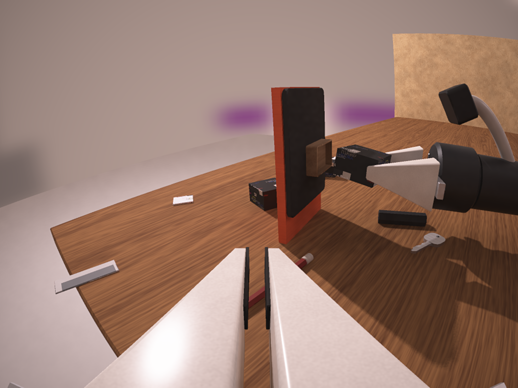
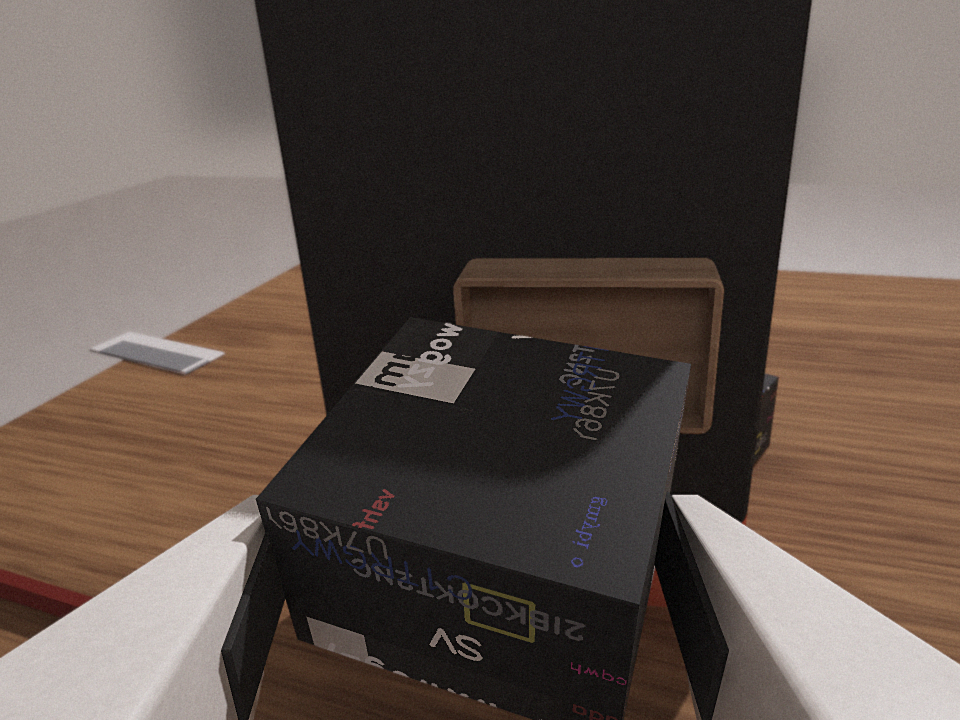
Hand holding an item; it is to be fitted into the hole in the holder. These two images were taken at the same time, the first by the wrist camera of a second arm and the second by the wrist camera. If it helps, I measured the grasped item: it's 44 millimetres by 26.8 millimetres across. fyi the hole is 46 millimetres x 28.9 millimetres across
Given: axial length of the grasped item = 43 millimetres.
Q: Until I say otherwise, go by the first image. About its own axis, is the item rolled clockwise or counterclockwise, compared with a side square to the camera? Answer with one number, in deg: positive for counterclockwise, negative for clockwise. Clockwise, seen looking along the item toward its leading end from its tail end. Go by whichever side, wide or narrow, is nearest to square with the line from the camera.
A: +14.1
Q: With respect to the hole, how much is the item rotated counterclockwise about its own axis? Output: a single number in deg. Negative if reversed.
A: -3.8
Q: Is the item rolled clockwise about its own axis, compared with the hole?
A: Yes
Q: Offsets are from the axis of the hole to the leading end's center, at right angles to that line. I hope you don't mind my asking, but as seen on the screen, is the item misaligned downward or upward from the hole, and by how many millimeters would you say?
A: Upward, 1 mm
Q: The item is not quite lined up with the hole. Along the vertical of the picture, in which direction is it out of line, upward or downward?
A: Upward
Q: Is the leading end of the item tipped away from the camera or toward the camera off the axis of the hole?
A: Away
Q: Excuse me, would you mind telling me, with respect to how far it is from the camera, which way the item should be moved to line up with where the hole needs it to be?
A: Farther from the camera
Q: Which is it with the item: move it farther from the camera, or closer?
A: Move it farther from the camera, 6 mm.
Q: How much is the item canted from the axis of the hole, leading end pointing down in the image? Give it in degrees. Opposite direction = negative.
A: -10.5
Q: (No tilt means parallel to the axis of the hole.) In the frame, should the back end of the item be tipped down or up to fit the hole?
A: up
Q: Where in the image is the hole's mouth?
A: (325, 157)
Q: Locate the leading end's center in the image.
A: (344, 158)
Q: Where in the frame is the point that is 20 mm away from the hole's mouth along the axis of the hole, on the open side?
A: (342, 158)
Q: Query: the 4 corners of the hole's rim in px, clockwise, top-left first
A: (317, 148), (331, 140), (331, 164), (317, 175)
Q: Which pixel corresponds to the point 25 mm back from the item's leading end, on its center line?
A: (366, 165)
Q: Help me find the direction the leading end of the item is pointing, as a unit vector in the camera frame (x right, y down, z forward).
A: [-0.73, -0.33, 0.60]
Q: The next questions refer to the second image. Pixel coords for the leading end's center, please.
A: (540, 407)
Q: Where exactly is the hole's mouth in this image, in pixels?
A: (583, 358)
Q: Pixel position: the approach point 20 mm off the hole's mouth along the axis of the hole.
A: (577, 409)
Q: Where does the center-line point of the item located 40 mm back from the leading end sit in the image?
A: (447, 605)
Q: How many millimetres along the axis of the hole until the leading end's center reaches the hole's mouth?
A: 23 mm
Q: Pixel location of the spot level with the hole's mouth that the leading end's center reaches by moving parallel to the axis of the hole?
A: (553, 347)
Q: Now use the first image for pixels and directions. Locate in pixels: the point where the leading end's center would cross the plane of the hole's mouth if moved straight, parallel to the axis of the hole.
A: (323, 156)
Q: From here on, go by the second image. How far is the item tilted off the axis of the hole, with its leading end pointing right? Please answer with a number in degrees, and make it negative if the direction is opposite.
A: +9.4
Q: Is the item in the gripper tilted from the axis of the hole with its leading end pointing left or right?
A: Right
